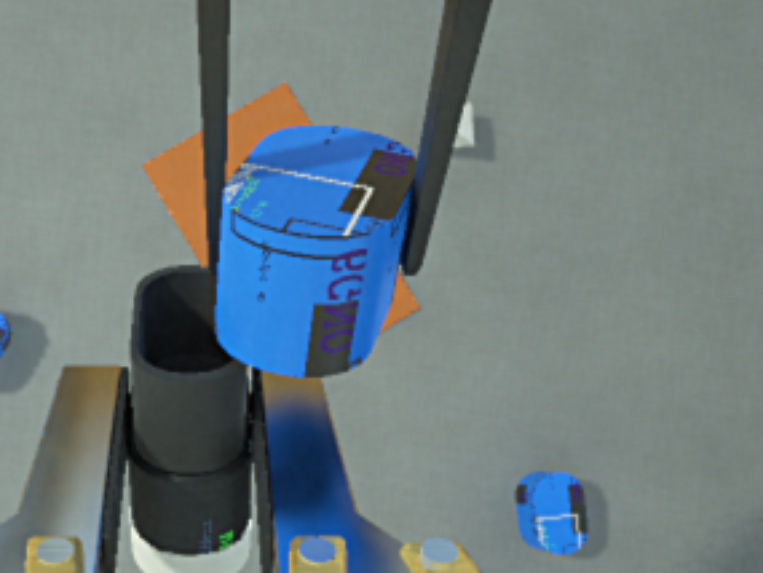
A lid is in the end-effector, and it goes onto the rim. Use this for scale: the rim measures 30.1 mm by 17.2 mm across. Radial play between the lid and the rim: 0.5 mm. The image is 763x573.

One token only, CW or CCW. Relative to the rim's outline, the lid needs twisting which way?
CCW
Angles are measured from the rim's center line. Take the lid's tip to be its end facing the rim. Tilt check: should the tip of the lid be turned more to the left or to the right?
right
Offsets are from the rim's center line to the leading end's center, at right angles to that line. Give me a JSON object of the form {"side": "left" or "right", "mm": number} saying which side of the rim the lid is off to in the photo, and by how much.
{"side": "right", "mm": 17.7}
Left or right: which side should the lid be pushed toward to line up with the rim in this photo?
left
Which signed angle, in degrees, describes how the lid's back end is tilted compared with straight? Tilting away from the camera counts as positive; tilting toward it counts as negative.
+3°
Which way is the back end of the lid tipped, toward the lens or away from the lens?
Away from the lens
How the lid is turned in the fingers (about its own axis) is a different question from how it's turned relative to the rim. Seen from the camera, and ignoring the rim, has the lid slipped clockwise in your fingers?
Yes
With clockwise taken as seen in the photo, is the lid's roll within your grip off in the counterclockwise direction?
No
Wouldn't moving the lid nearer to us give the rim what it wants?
Yes
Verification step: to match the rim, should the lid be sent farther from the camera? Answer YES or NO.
NO
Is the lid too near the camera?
No
